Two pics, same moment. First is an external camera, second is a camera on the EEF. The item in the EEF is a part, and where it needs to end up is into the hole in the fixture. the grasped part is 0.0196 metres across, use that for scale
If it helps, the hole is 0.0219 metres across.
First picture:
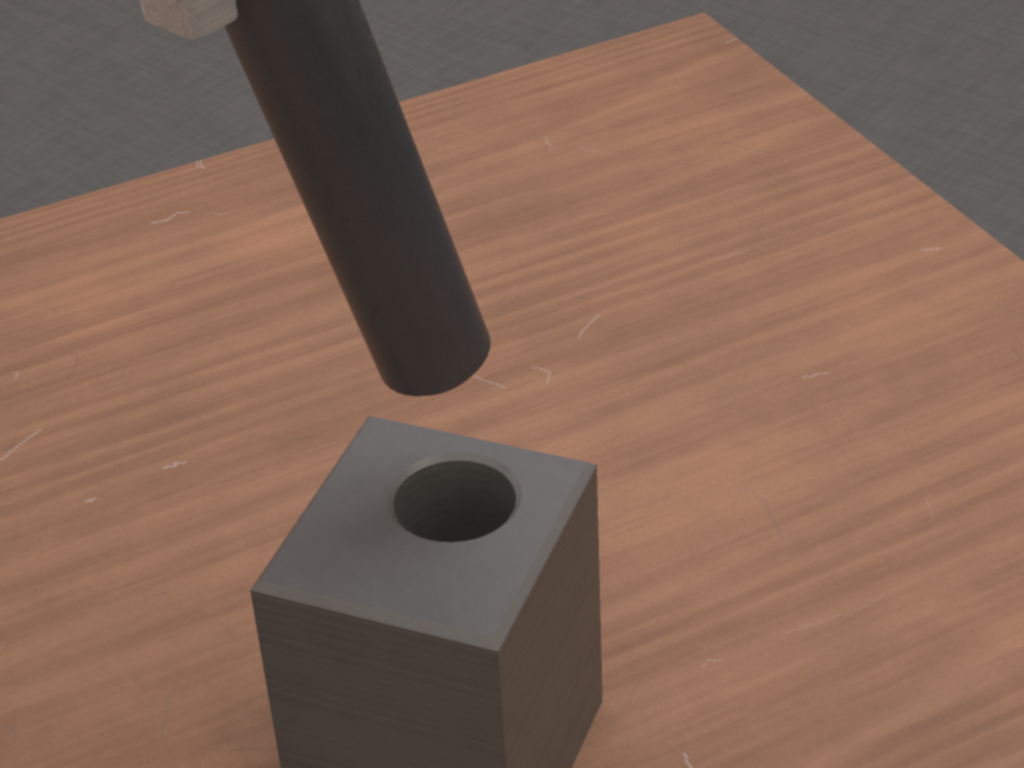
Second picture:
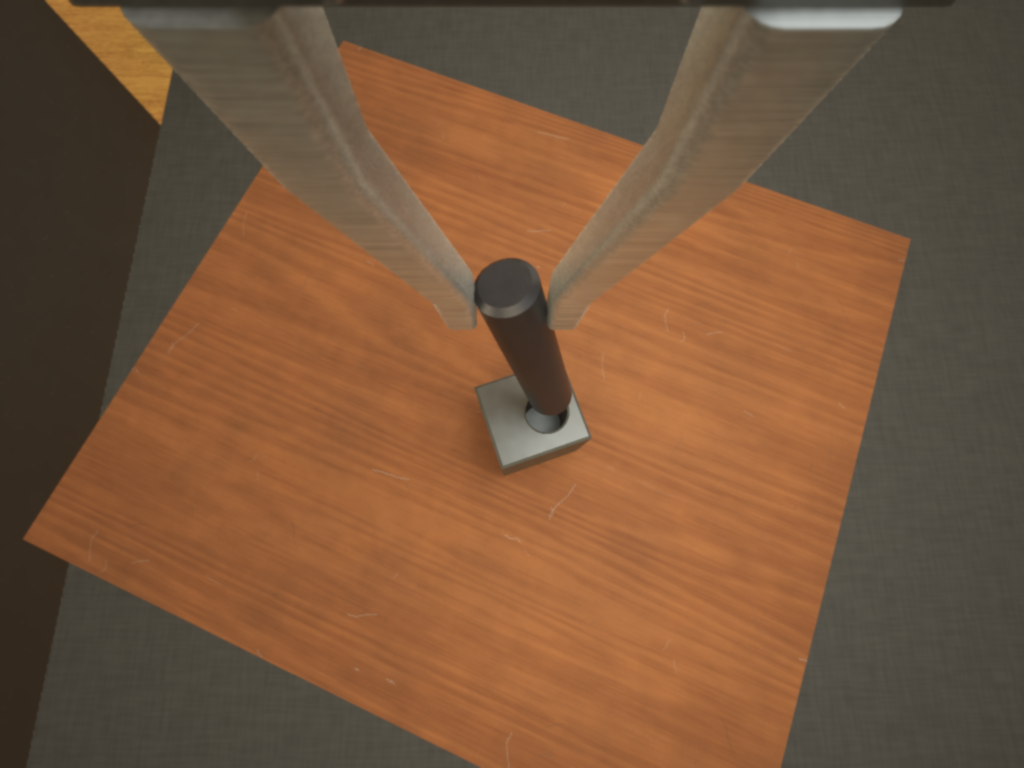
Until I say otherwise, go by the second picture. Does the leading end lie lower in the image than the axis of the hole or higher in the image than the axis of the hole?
higher
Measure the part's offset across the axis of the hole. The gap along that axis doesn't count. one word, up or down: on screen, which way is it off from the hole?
up
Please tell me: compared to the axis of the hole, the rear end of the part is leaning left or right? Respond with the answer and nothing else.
left
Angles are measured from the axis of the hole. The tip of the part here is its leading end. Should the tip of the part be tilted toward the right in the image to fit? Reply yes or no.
no
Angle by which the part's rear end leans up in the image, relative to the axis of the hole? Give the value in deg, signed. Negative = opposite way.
7
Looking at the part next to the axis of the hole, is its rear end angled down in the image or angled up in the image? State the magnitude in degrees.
7° up
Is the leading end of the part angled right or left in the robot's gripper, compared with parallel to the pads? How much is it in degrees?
12° right
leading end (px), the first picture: [438, 363]
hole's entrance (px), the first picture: [454, 496]
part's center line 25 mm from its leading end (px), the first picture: [392, 252]
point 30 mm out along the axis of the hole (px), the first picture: [443, 361]
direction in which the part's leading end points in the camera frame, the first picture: [0.27, 0.70, 0.66]
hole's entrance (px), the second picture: [546, 411]
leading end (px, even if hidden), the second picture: [550, 396]
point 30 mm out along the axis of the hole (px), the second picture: [551, 398]
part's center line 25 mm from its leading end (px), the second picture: [542, 376]
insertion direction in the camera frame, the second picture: [0.00, 0.24, 0.97]
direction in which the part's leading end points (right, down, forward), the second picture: [0.21, 0.36, 0.91]
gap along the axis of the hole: 29.2 mm
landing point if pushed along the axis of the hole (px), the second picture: [546, 408]
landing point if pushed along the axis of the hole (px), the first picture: [449, 493]
